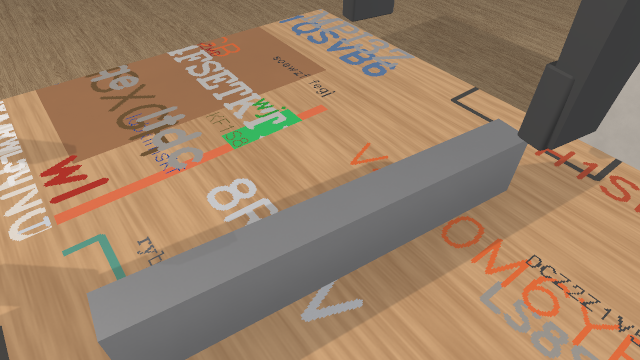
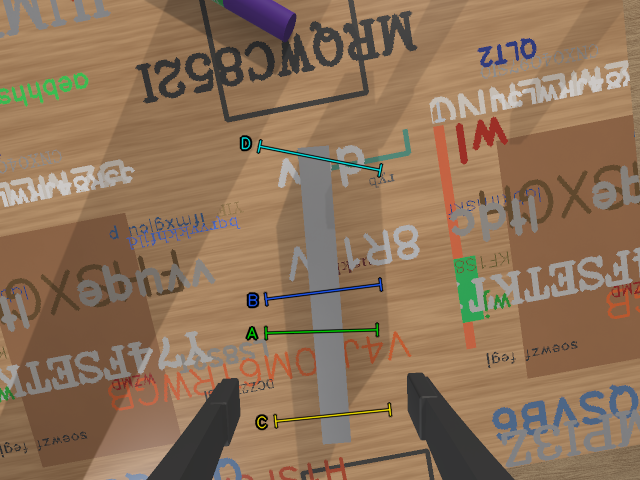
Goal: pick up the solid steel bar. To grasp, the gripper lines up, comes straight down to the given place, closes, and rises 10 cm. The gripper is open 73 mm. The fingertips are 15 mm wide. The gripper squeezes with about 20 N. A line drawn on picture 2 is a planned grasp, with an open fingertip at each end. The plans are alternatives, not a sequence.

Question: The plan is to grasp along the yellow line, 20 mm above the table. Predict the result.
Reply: It swings in the fingers, since they grip too far from its center of mass.

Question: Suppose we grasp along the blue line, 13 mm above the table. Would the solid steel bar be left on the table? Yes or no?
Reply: No

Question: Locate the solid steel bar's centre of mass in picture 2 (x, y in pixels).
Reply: [325, 294]
